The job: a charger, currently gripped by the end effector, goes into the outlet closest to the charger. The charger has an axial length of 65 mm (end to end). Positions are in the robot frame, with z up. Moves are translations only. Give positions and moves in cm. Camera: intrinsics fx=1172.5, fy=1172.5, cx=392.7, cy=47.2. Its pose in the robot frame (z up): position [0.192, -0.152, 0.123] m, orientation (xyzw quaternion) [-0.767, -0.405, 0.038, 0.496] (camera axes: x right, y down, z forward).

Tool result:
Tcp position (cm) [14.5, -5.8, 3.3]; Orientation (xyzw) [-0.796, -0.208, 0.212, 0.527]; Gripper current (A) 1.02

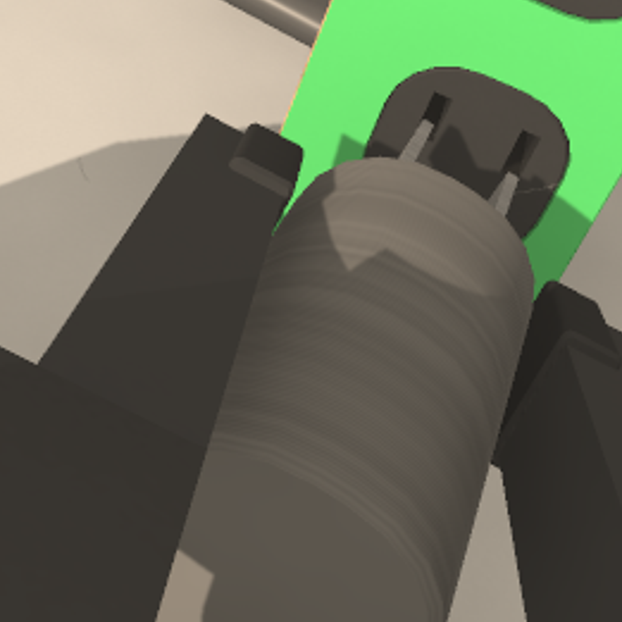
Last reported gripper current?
1.02 A
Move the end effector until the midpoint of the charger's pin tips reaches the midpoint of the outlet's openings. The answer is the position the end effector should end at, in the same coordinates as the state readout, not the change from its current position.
[14.3, -5.1, 3.3]
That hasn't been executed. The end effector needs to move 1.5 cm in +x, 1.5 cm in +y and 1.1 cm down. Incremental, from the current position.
[1.5, 1.5, -1.1]
